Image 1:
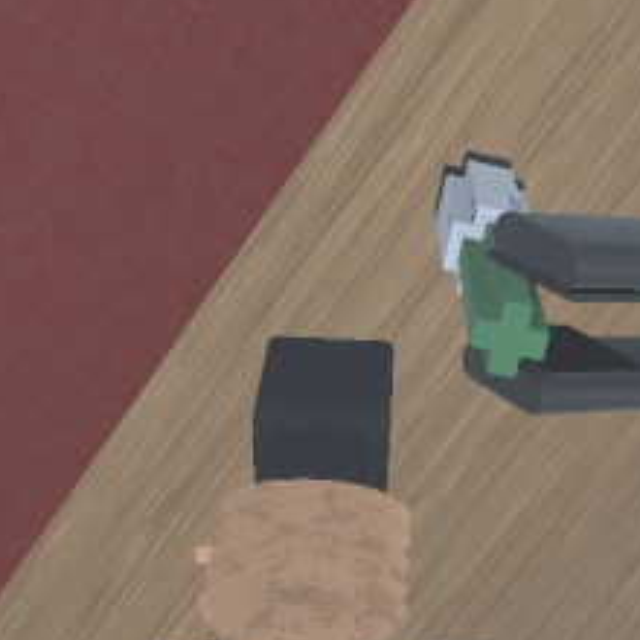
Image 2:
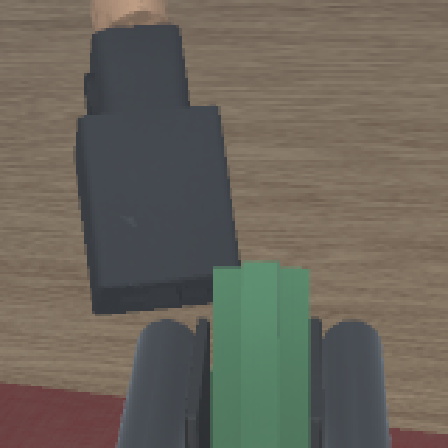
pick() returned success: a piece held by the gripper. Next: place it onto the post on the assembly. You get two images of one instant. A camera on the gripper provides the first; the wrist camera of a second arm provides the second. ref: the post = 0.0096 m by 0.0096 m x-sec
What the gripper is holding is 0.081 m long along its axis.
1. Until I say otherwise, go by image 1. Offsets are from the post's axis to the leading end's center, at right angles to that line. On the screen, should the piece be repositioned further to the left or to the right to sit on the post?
It should be repositioned further to the right.
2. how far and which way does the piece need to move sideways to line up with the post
23 mm right
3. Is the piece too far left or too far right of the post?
left
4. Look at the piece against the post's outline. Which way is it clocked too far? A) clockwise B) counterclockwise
B
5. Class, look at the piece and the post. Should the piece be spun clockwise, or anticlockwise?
clockwise
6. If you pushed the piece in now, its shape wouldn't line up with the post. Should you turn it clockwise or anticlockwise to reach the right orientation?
Turn it clockwise.
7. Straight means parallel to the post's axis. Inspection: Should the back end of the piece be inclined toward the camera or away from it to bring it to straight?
The back end should be inclined 8° toward the camera.
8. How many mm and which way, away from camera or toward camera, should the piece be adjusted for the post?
5 mm toward the camera.
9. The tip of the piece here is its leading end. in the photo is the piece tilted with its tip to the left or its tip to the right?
right
